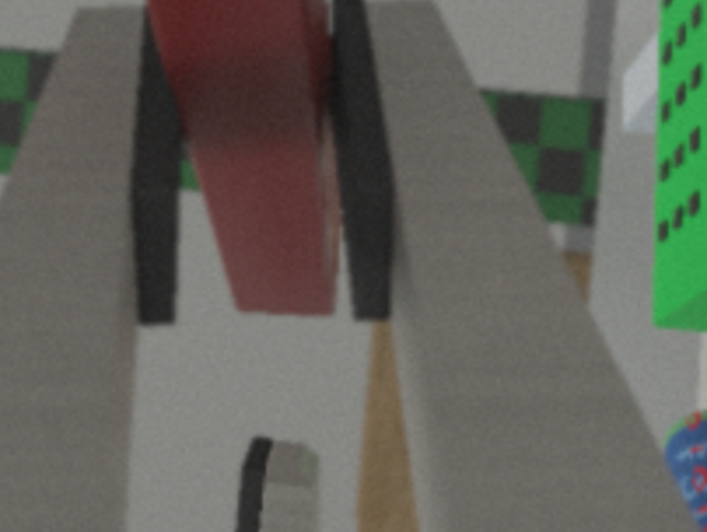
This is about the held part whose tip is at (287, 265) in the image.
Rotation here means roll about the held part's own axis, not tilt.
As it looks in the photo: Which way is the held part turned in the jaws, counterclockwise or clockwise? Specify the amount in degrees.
clockwise, 6 degrees

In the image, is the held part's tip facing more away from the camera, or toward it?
away

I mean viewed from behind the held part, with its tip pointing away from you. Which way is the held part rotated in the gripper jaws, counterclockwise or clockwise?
clockwise
